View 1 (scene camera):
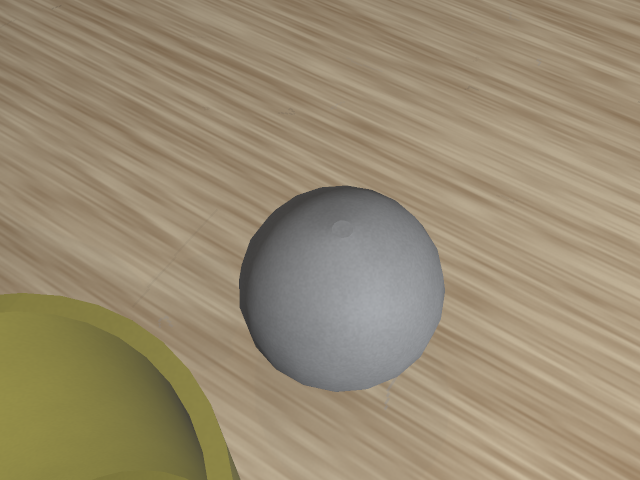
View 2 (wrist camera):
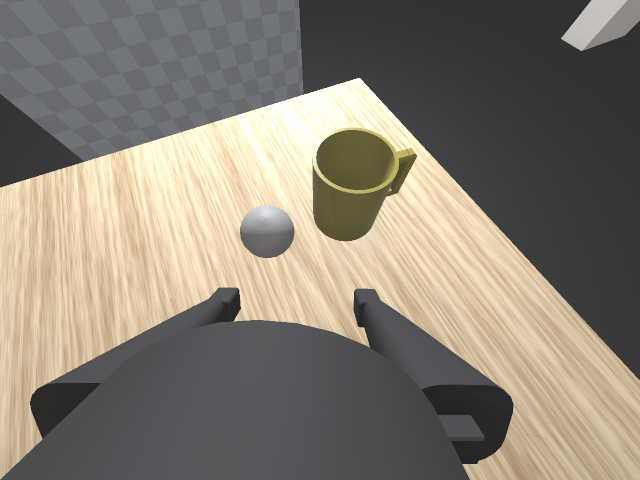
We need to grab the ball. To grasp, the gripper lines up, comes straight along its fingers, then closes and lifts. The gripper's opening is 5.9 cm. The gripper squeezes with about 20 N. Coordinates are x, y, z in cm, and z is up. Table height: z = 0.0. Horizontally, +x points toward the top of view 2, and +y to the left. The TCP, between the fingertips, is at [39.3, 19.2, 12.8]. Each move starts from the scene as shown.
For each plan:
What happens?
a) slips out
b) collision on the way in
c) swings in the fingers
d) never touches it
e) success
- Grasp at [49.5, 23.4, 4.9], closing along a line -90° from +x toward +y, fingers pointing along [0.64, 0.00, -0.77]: a
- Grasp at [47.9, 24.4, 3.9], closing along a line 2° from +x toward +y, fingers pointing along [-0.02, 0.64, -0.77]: b
